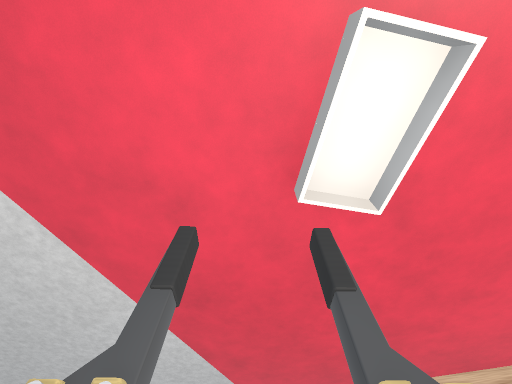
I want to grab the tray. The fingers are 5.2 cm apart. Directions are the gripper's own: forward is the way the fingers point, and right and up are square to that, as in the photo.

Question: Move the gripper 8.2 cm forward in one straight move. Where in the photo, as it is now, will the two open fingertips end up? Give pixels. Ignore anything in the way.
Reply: (222, 165) and (287, 166)

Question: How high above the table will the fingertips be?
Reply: 2.4 cm

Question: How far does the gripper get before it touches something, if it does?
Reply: All the way
